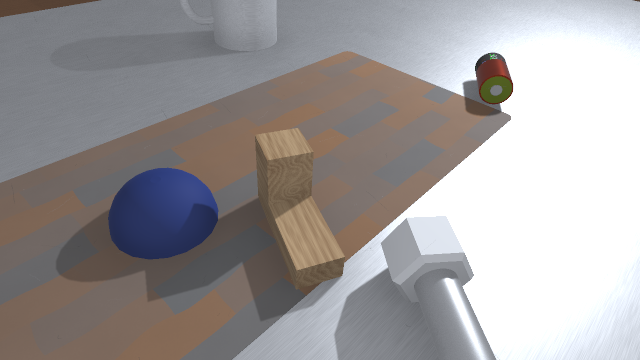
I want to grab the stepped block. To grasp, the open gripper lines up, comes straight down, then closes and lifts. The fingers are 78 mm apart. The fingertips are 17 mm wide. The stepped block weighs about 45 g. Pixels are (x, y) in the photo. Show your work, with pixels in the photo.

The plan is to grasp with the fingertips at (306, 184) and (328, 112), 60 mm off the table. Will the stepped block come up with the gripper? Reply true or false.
Way in: clear.
Between the pads: nothing. They close 6 mm short of it.
Answer: false
